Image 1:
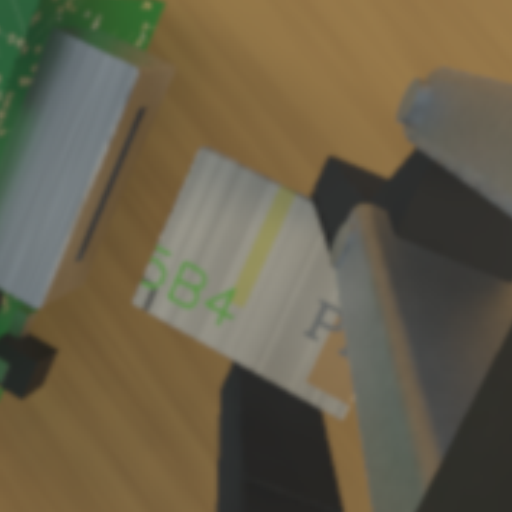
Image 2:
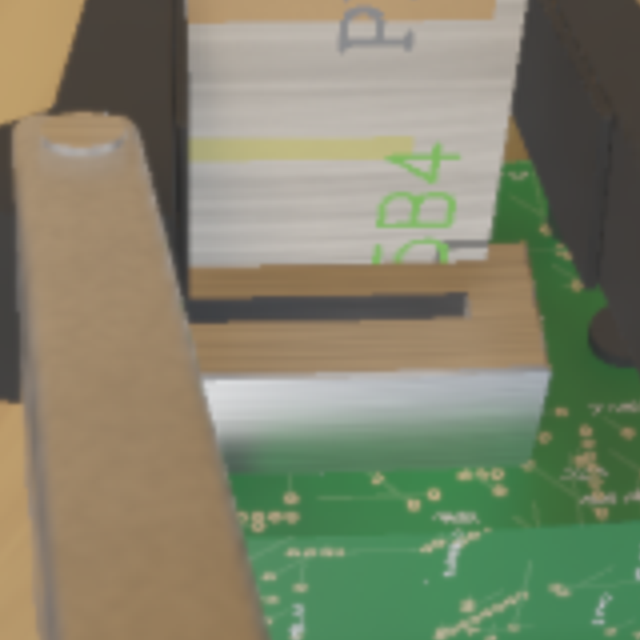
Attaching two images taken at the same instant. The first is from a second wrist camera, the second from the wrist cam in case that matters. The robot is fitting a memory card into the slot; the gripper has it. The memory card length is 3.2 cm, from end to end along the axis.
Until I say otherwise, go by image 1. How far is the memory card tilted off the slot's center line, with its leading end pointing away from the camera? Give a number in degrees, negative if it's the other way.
0
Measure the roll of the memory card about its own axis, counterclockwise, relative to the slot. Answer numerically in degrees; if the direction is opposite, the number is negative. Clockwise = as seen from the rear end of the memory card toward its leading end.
0
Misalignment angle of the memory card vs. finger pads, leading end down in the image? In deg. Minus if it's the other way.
0
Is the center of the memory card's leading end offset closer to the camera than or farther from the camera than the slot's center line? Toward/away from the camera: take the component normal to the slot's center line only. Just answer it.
closer
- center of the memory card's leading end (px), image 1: (168, 224)
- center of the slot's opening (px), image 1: (110, 185)
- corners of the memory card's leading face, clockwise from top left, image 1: (200, 146), (204, 145), (137, 299), (131, 303)
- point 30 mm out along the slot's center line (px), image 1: (297, 284)
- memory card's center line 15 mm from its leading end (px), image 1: (265, 276)
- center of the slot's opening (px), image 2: (324, 308)
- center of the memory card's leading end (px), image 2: (334, 255)
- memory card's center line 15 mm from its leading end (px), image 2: (345, 120)
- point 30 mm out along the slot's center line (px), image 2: (346, 47)
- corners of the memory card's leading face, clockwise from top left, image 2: (182, 247), (482, 242), (485, 261), (182, 267)
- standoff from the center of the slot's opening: 11 mm
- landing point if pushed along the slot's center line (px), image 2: (325, 344)
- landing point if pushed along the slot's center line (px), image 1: (99, 188)
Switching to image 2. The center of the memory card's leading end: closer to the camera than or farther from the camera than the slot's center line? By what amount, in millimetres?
4 mm closer
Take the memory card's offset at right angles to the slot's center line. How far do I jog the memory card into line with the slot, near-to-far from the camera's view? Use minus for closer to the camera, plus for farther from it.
+4 mm
